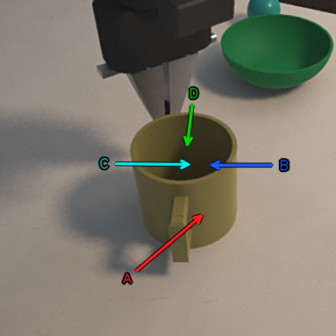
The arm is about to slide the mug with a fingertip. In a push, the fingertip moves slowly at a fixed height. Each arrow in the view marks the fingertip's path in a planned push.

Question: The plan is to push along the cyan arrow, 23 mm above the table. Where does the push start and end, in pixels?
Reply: From [116, 163] to [188, 164]

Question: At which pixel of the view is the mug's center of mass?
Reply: [186, 190]

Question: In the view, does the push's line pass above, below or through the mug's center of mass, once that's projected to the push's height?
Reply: Above it

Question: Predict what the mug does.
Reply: It slides, and turns clockwise by about 35° (seen from above).
